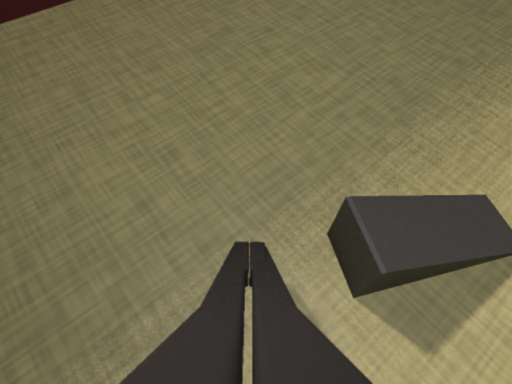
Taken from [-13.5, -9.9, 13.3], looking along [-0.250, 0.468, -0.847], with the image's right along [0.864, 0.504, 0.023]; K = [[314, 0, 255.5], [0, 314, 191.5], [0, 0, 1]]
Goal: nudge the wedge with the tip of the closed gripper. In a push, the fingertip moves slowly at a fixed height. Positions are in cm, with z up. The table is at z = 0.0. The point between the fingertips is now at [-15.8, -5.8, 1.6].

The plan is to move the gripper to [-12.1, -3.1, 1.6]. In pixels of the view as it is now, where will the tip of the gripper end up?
[362, 238]

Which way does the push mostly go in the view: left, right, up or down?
right

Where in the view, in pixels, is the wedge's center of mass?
[412, 238]

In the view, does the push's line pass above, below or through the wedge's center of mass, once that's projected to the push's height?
Through it

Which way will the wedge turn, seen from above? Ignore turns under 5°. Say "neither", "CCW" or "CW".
neither

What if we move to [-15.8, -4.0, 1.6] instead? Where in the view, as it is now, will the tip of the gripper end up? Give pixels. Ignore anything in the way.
[272, 214]

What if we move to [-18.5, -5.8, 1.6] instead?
[194, 218]

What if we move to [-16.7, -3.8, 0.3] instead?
[255, 215]

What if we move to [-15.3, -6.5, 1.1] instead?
[251, 274]

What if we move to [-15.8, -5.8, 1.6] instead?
[250, 250]
